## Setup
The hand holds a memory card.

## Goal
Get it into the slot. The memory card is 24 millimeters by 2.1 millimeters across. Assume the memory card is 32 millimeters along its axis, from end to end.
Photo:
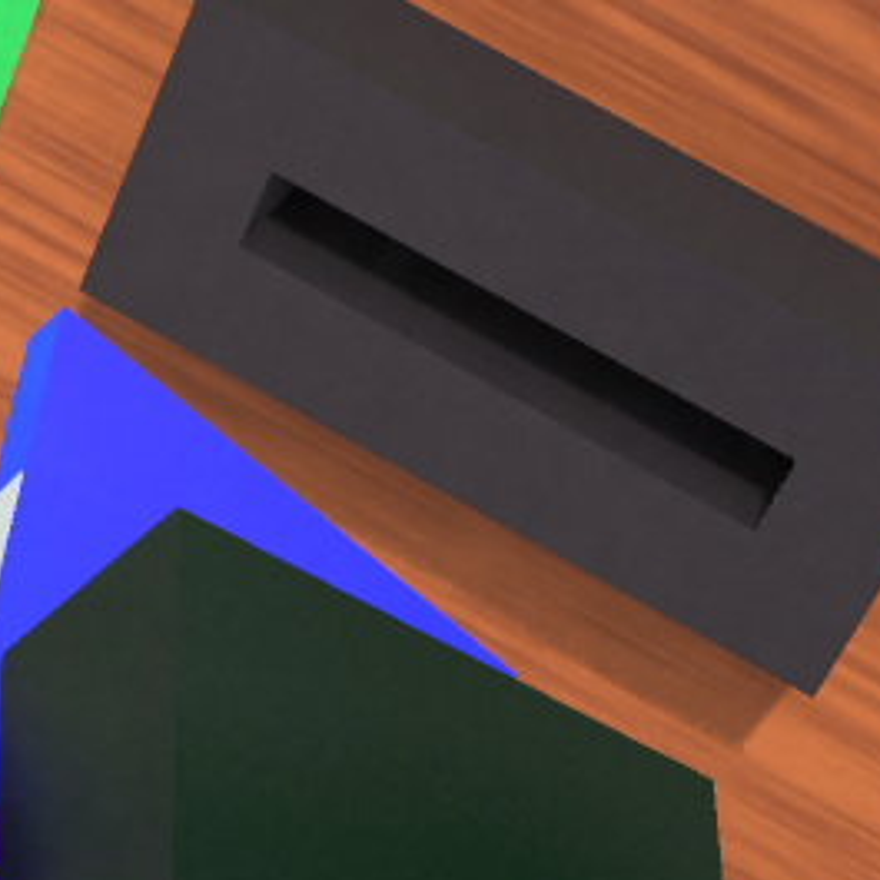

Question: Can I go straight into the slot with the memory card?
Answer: Not yet. Swing the memory card's rear end 15 degrees to the left and 7 degrees toward the top of the picture, pivoting on its leading end. Roll it 22 degrees anticlockwise, as seen from its rear end. Shift the memory card 0.004 m to the right and 0.001 m toward the bottom of the picture. Then slide it straight in.
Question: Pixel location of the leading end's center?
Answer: (280, 509)
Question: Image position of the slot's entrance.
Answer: (514, 351)
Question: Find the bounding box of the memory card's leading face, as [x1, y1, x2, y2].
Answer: [29, 302, 517, 700]
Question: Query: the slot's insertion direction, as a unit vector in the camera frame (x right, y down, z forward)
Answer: [0.35, -0.52, 0.78]
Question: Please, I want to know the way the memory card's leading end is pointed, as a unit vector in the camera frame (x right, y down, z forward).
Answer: [0.09, -0.65, 0.76]
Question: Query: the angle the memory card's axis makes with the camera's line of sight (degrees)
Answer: 35 degrees
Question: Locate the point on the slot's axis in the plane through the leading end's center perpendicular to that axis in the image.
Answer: (368, 554)
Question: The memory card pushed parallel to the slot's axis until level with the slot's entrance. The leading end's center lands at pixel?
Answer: (435, 311)
